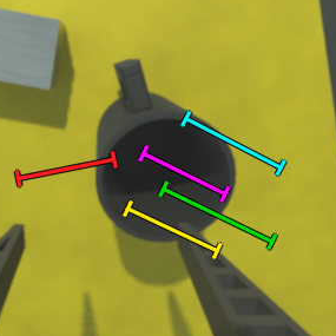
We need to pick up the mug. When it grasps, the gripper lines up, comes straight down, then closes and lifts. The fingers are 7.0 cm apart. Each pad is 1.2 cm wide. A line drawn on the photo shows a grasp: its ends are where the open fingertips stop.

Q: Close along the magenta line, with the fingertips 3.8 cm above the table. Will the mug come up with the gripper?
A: Yes
